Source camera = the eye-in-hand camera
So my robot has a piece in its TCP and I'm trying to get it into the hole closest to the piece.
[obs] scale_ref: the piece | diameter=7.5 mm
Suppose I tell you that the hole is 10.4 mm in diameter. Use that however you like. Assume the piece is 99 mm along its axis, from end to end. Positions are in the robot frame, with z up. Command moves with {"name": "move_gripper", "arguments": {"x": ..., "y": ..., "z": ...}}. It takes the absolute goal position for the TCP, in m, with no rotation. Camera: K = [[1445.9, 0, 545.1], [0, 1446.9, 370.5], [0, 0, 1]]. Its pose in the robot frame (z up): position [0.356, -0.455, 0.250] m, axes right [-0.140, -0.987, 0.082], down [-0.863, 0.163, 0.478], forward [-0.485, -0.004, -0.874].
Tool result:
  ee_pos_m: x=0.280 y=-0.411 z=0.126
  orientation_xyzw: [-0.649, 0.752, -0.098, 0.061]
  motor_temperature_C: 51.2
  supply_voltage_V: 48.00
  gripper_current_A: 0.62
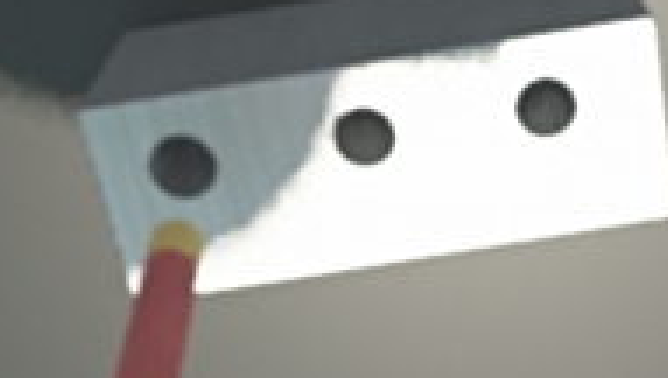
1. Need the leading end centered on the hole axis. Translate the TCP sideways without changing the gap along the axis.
{"name": "move_gripper", "arguments": {"x": 0.284, "y": -0.410, "z": 0.126}}

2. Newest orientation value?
[-0.649, 0.752, -0.098, 0.061]
